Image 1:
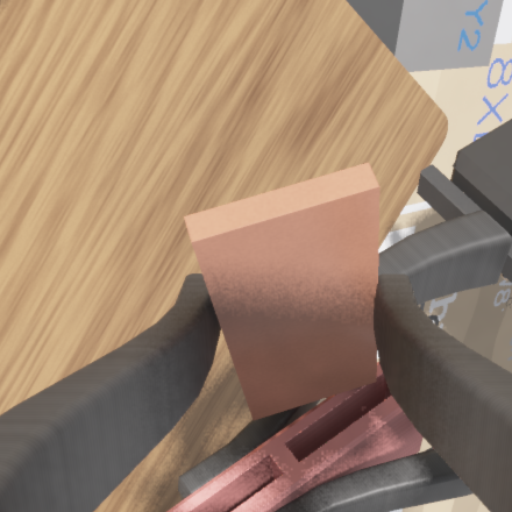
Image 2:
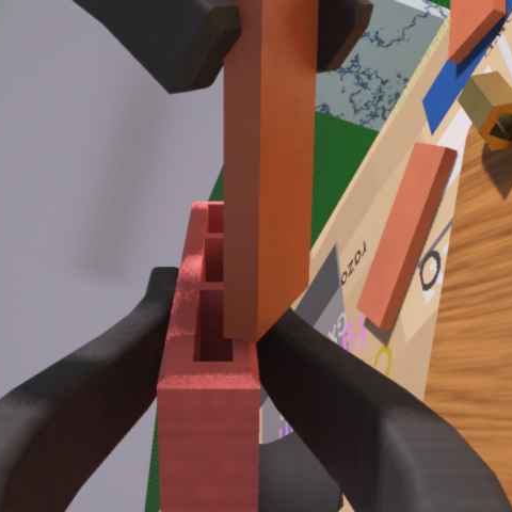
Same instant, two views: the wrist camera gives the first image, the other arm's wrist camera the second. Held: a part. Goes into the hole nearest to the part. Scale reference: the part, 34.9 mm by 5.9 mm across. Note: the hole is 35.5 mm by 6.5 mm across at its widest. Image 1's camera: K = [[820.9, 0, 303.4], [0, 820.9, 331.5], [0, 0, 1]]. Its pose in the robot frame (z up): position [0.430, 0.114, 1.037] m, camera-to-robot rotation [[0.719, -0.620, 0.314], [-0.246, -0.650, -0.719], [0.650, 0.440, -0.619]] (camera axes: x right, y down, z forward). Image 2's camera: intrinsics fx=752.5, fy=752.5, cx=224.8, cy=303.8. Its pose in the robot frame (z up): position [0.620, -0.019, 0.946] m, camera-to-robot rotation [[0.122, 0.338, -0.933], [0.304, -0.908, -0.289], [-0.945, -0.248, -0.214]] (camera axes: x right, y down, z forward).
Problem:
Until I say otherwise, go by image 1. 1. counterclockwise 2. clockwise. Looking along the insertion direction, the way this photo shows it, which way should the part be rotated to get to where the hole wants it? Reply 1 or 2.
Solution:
1
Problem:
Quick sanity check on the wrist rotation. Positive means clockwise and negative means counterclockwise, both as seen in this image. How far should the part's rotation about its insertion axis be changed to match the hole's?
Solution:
-20°
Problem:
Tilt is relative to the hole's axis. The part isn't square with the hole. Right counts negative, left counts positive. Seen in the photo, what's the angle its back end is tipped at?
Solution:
2°
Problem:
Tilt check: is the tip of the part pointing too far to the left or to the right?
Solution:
right
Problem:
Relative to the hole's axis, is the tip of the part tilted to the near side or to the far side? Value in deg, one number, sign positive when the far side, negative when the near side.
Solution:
2
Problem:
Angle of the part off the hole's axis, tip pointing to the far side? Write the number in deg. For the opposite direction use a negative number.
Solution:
2
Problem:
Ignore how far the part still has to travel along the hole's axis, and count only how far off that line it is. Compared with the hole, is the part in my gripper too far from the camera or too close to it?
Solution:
It's too far from the camera.
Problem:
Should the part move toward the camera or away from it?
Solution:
toward
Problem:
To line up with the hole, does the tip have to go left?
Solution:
No
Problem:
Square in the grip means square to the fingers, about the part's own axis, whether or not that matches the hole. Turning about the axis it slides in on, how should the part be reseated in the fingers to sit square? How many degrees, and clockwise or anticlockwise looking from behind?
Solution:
17 degrees clockwise
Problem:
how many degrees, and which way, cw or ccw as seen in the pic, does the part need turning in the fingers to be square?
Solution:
17° cw
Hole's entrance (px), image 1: (345, 414)
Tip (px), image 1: (312, 391)
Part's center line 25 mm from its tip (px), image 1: (305, 351)
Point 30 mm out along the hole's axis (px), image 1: (346, 364)
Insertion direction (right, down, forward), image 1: [0.03, 0.48, 0.87]
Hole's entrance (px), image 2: (214, 320)
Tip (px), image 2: (270, 310)
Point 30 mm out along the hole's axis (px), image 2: (213, 153)
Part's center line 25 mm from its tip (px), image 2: (273, 173)
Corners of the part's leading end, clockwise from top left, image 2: (223, 338), (281, 284), (308, 287), (257, 342)
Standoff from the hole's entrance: 0.9 mm
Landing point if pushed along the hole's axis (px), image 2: (270, 314)
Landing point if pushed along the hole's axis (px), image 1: (312, 393)
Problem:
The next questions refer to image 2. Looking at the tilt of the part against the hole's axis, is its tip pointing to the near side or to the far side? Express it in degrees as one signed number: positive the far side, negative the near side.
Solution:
-3
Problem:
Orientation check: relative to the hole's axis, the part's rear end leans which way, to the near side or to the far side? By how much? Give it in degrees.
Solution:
Far side, 3 degrees
